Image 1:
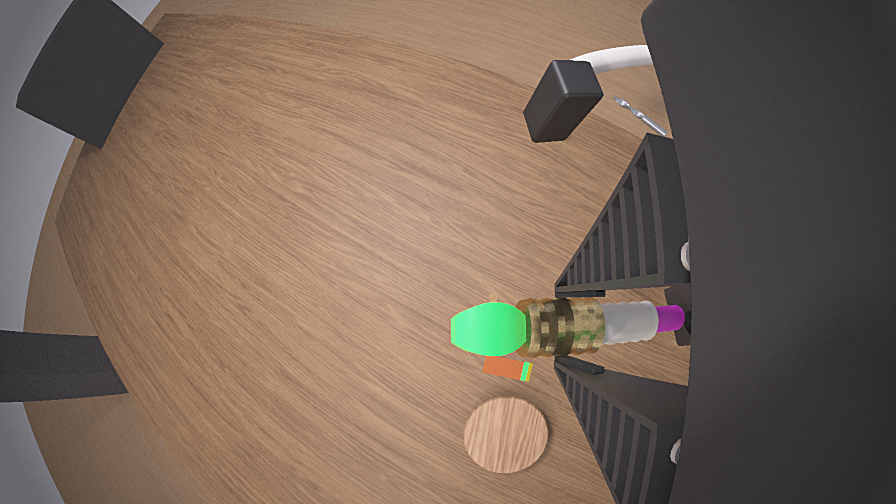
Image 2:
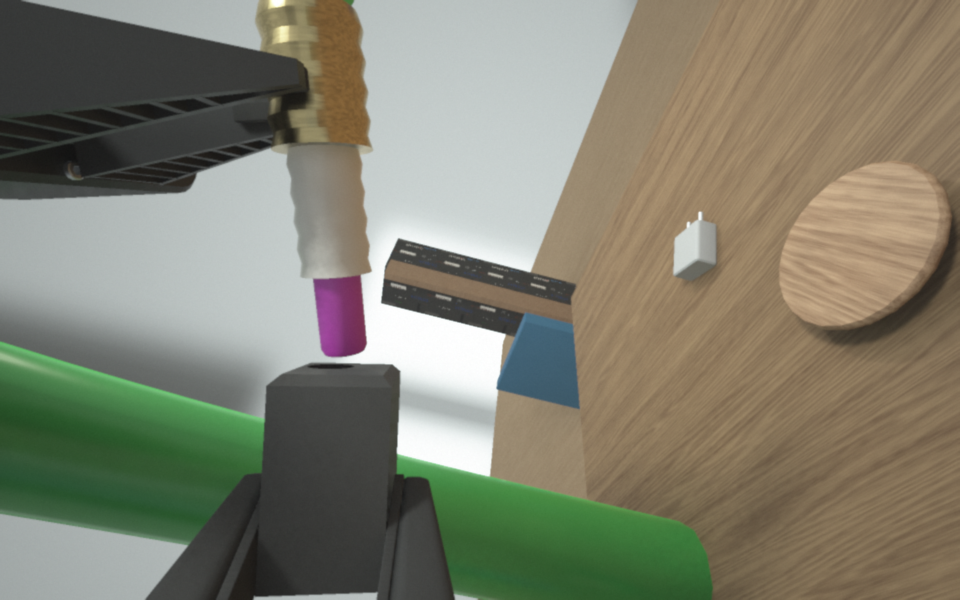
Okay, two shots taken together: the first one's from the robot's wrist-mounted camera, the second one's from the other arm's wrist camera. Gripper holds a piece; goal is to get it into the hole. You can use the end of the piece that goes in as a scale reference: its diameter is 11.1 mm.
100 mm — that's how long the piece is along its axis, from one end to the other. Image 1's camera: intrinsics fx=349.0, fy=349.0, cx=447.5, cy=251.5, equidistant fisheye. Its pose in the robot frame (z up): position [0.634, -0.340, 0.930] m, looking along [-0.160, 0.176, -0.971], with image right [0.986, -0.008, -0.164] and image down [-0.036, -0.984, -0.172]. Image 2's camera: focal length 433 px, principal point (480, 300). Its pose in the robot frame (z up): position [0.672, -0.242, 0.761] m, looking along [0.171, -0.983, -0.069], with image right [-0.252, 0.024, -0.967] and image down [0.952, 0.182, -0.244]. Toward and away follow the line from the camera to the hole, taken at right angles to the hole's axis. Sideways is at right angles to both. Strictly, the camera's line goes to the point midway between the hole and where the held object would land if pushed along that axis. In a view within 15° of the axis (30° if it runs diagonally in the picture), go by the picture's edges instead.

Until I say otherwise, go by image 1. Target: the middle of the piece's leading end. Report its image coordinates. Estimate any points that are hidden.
(677, 317)

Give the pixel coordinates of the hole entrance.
(692, 323)

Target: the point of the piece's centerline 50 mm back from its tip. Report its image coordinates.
(584, 325)

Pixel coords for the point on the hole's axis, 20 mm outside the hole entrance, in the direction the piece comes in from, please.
(659, 338)

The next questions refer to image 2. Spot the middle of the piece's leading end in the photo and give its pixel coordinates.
(345, 351)

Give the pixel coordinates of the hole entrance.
(331, 366)

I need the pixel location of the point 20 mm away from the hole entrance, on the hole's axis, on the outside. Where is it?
(334, 288)

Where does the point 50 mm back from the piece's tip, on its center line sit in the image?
(322, 139)

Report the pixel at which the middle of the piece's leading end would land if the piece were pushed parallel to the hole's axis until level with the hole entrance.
(344, 368)

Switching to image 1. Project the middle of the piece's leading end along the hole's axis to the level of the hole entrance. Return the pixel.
(684, 314)

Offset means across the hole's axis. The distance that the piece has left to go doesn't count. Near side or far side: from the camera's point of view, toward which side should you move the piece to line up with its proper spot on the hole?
Near side

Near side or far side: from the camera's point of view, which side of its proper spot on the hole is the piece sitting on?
Far side

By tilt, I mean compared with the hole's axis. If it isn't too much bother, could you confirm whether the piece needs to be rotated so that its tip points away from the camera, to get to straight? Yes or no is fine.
No

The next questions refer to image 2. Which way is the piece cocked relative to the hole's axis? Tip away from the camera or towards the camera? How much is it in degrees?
away, 12°
